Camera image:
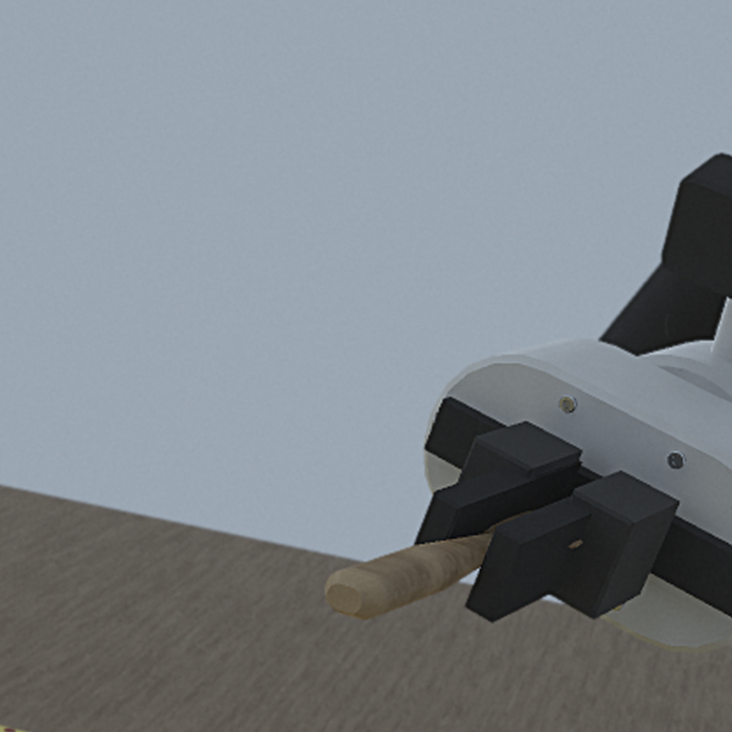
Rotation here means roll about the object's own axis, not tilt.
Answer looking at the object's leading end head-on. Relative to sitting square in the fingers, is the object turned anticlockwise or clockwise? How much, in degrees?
Anticlockwise, 14°
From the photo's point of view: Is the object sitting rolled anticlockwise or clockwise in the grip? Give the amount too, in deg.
Anticlockwise, 14°
